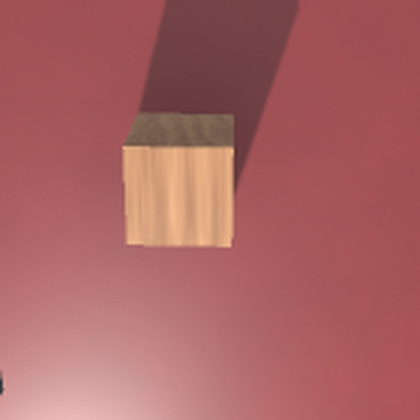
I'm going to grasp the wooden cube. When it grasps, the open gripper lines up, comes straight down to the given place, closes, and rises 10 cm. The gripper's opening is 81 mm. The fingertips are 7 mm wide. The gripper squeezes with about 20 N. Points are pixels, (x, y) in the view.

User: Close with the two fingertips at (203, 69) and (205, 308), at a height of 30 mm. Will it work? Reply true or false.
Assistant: true
